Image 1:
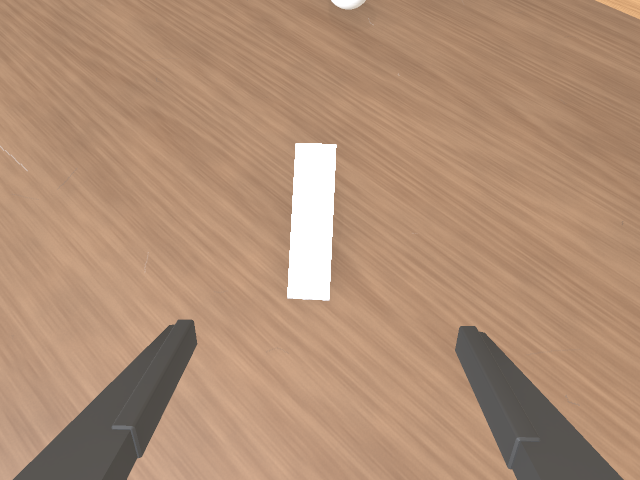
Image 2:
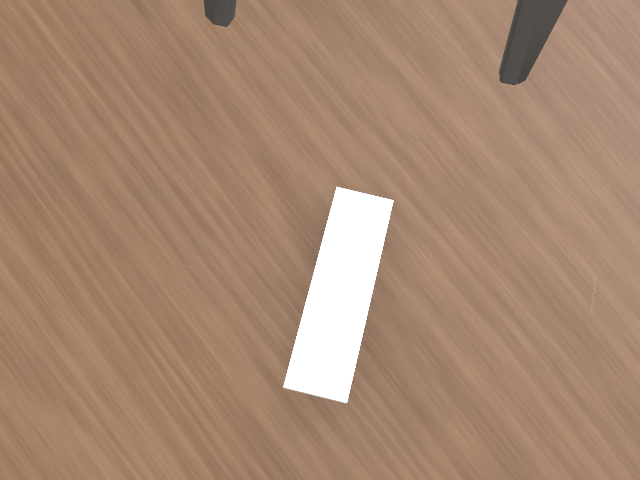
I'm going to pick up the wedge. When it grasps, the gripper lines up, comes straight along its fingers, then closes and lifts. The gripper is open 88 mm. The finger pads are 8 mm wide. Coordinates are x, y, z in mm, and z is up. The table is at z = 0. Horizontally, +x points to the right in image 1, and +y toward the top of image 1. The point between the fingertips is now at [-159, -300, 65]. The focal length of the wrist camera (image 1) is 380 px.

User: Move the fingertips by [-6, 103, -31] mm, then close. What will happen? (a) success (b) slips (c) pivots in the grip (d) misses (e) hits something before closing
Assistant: d

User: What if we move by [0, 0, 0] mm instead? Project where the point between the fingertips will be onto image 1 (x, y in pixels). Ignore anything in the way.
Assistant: [325, 334]

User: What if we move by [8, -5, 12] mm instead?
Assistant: [351, 341]

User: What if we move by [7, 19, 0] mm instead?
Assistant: [345, 281]

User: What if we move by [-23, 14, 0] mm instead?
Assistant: [260, 294]

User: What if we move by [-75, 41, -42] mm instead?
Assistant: [169, 269]

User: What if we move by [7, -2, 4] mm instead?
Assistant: [347, 340]

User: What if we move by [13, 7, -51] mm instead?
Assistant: [351, 344]

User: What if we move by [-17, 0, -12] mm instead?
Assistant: [279, 342]
